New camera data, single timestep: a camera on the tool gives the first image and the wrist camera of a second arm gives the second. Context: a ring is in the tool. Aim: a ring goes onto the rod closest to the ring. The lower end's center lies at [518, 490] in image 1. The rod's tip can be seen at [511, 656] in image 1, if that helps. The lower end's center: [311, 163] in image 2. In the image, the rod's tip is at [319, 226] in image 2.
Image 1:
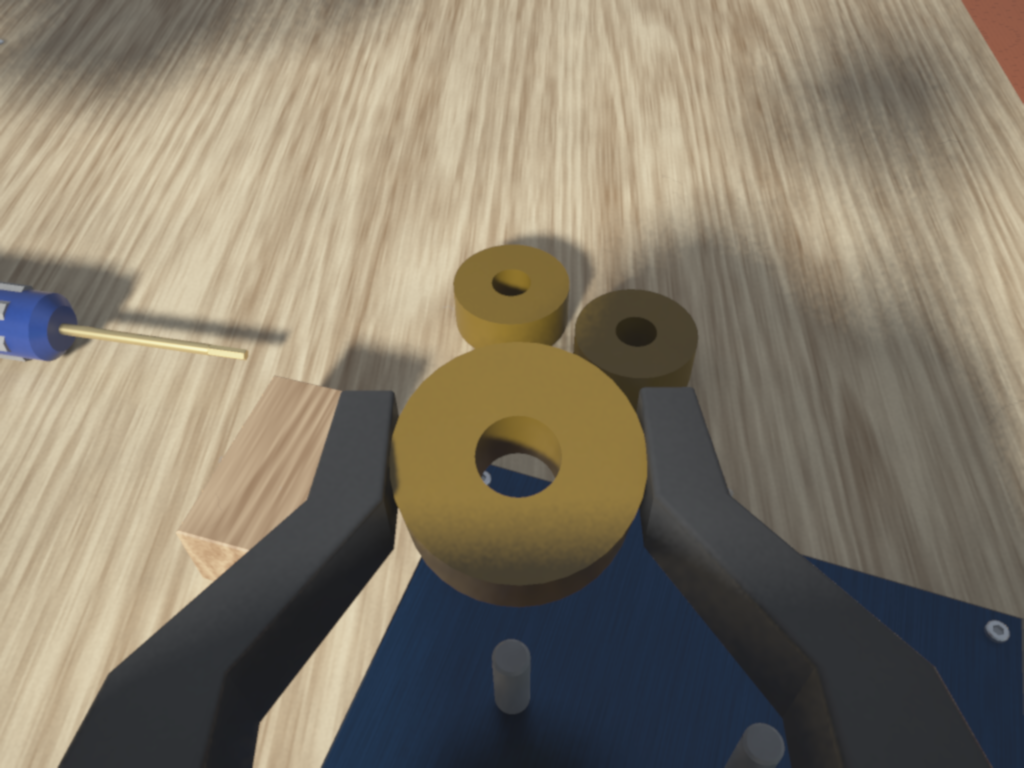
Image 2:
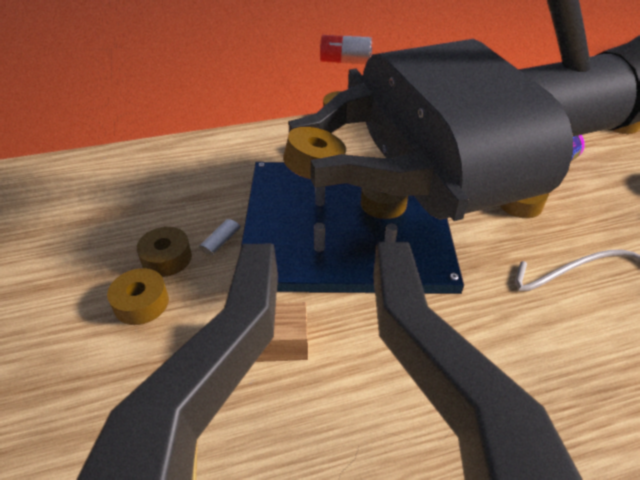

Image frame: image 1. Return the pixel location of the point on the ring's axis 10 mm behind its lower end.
[518, 465]

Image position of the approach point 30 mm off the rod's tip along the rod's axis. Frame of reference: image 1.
[508, 573]

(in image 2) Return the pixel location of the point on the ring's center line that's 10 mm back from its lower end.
[315, 147]

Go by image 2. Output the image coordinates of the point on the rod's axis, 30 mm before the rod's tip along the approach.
[319, 186]

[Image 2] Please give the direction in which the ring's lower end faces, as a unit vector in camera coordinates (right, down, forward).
[-0.25, 0.75, 0.61]

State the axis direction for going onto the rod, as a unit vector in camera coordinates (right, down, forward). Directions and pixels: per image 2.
[-0.01, 0.71, 0.70]

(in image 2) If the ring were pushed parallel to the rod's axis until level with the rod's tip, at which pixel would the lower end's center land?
[312, 225]

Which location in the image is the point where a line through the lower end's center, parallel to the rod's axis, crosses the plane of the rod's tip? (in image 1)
[519, 633]

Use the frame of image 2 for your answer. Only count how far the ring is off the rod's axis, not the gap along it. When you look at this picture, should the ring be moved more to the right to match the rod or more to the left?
right

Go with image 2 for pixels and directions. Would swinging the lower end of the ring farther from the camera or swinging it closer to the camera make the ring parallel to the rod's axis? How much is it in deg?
5° farther

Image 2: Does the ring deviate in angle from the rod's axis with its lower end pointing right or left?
Left

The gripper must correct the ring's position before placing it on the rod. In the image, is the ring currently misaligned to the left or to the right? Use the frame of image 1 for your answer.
To the right

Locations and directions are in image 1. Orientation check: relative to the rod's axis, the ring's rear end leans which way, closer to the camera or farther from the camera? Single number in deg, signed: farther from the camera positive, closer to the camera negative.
-15
